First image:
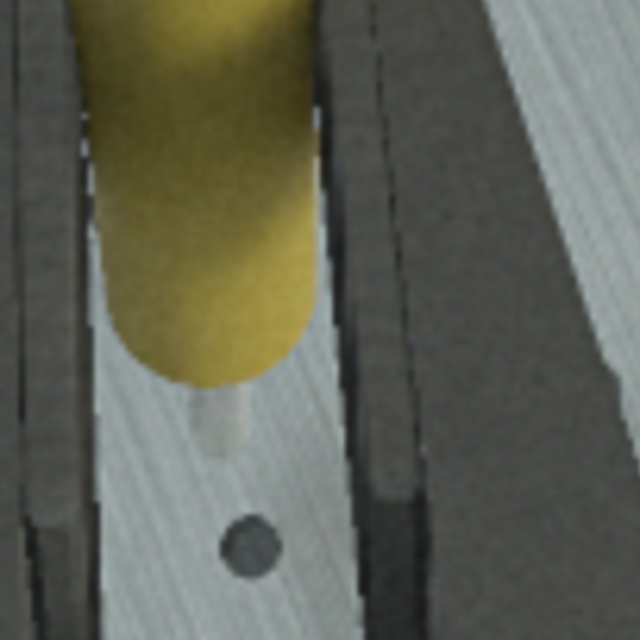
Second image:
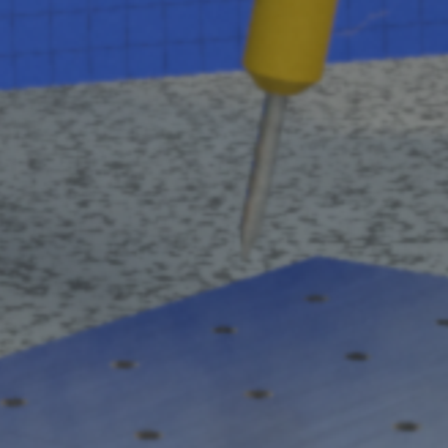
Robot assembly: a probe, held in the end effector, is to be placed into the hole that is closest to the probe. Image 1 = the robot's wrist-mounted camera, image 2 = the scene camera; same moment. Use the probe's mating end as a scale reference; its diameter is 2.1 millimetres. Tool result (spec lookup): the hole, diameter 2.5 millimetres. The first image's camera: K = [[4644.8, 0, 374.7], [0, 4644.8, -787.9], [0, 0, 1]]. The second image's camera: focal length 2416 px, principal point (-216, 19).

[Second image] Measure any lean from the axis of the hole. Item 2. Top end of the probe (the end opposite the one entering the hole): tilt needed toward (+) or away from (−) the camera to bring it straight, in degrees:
-2.5°
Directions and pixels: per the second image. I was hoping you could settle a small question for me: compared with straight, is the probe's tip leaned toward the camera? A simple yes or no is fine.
No
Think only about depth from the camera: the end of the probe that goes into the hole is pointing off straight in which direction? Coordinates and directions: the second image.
Away from the camera
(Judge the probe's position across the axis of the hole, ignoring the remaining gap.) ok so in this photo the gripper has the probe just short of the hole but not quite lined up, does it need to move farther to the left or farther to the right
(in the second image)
farther to the left
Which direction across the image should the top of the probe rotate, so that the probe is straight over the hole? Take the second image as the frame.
Left
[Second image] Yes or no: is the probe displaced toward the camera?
No
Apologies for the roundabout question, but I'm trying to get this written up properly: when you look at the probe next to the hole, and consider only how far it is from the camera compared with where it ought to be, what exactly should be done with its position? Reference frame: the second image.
Move it closer to the camera
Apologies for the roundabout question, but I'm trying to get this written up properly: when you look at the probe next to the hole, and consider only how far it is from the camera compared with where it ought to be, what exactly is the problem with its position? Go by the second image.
It's too far from the camera
